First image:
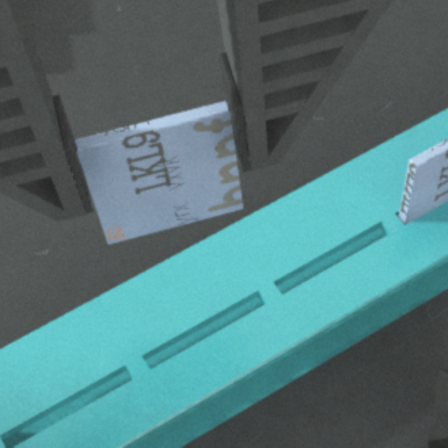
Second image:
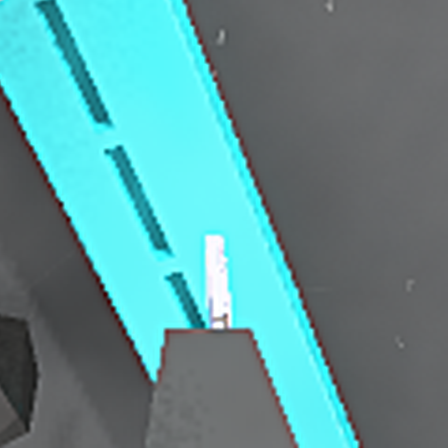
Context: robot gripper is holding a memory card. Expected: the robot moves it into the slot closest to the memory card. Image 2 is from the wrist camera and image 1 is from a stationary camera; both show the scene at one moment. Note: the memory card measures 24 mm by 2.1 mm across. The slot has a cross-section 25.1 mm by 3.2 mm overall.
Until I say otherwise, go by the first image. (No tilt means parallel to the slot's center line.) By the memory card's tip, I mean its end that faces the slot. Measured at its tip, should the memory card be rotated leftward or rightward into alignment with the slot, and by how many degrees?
Leftward, 4.2°
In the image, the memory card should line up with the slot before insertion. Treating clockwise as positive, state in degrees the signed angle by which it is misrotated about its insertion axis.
+17.6°
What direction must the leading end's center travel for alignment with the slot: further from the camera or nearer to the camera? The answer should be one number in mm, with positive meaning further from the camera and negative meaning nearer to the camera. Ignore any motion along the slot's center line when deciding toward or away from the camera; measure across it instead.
-8.9
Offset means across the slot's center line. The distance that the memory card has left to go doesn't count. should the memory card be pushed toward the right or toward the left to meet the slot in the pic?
toward the right
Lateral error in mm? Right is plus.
-4.3 mm
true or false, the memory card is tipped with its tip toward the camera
false
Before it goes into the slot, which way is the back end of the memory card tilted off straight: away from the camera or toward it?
The back end is tilted 3.6° toward the camera.
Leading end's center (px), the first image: (174, 221)
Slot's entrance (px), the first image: (205, 329)
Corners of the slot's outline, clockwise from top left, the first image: (141, 355), (258, 290), (267, 303), (150, 369)
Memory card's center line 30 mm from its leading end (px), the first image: (153, 132)
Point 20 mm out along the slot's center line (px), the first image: (203, 276)
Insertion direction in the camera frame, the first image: [-0.02, 0.58, 0.81]
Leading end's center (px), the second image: (215, 305)
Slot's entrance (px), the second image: (140, 205)
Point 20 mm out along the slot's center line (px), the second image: (146, 302)
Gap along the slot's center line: 23.8 mm
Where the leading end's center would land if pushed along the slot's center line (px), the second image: (199, 189)
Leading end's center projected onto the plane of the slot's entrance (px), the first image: (179, 288)
